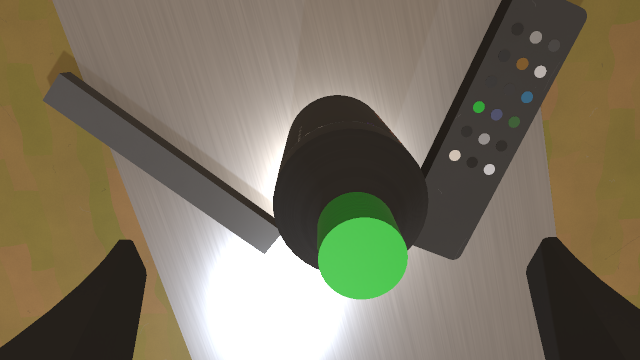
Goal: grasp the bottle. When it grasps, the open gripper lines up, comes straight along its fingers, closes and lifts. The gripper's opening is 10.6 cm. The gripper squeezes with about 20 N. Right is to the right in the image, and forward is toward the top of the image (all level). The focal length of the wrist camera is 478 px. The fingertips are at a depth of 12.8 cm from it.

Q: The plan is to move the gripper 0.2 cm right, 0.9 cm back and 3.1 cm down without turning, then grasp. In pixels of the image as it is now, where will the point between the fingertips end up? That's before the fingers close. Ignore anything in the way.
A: (340, 238)

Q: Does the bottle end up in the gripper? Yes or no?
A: Yes

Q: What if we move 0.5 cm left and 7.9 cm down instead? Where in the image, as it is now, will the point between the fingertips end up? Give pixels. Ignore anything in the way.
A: (317, 174)

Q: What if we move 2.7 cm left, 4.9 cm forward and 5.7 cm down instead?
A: (255, 57)

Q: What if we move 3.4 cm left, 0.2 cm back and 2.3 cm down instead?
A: (227, 228)

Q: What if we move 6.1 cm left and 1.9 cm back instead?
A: (116, 317)

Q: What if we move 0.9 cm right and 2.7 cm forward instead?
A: (373, 157)

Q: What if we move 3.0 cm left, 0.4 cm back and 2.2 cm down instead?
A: (237, 236)

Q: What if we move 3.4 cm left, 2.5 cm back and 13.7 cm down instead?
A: (263, 189)
